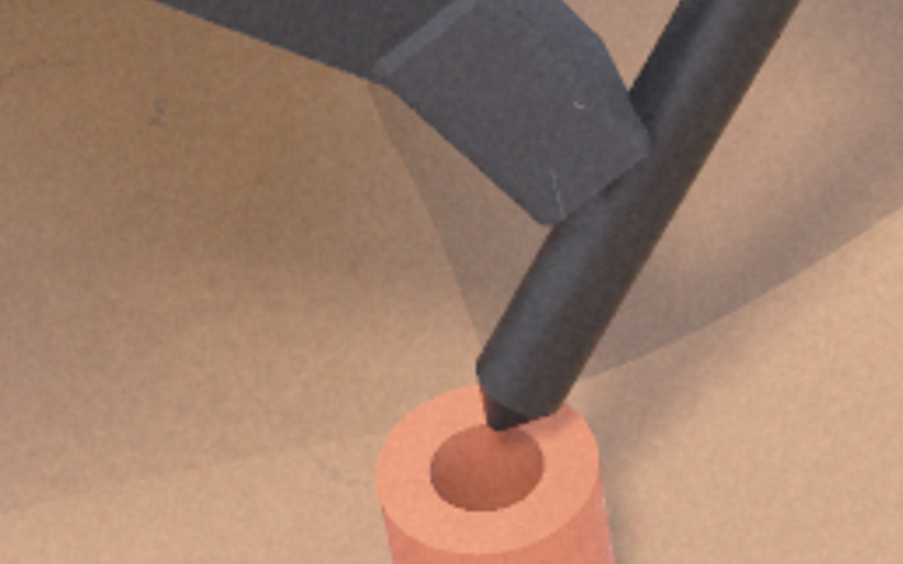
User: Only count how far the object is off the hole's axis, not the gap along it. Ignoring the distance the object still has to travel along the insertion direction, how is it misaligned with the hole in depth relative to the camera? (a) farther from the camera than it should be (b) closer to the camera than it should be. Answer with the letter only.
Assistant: a
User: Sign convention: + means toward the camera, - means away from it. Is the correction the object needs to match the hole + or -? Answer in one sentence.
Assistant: The correction is +.
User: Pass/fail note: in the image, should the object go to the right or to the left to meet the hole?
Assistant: To the left
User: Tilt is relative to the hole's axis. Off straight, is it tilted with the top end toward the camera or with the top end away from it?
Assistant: Top away
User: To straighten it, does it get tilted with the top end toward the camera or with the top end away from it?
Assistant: Top toward
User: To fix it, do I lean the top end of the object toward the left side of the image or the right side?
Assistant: Left side
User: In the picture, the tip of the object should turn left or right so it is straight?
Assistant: right
